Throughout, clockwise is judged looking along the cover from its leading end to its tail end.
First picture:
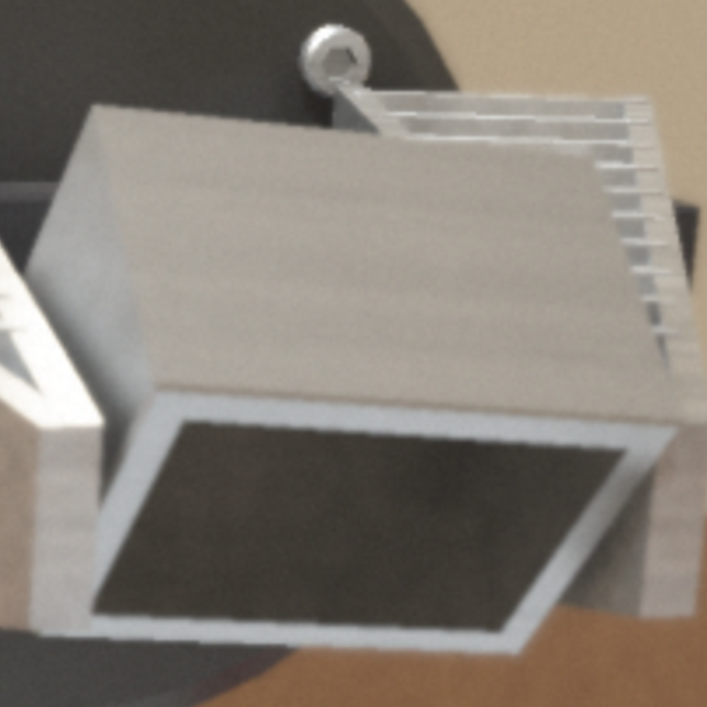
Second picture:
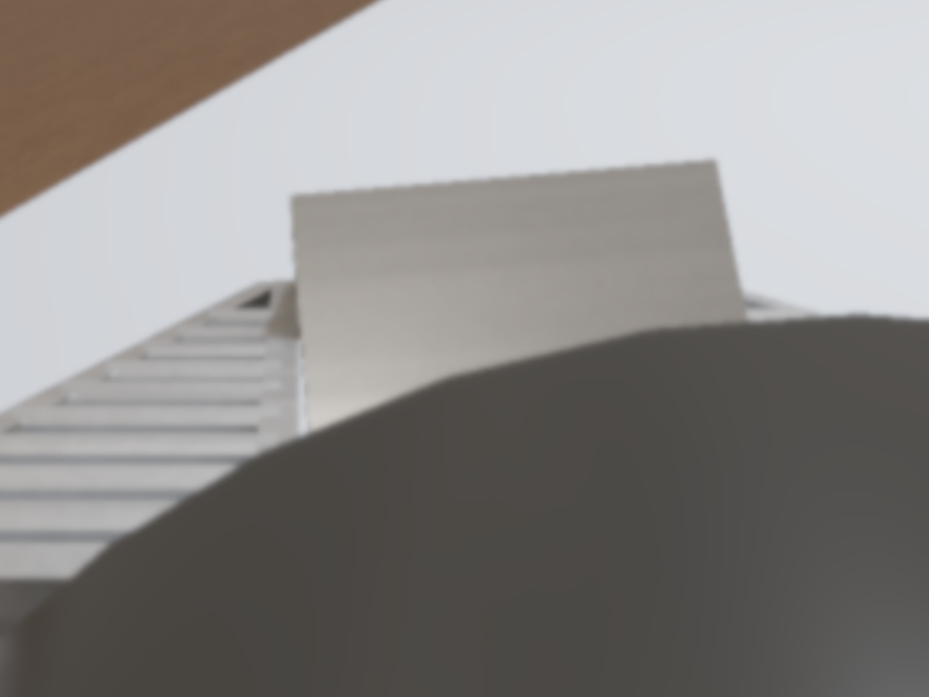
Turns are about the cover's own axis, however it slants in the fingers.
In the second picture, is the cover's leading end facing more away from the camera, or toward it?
away

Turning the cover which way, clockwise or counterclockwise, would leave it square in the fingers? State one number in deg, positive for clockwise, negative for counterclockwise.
-5

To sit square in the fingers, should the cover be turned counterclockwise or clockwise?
counterclockwise

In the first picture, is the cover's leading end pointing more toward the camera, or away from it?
toward
